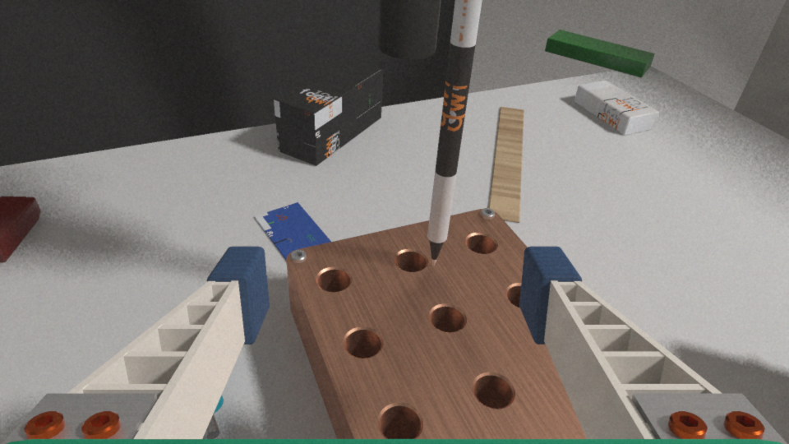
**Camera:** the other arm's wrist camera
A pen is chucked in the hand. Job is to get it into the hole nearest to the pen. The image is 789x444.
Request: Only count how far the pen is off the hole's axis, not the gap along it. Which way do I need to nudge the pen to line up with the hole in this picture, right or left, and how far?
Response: Left, 9.8 mm
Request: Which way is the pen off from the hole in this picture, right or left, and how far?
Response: Right, 9.8 mm
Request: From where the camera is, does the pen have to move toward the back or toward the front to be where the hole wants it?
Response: back
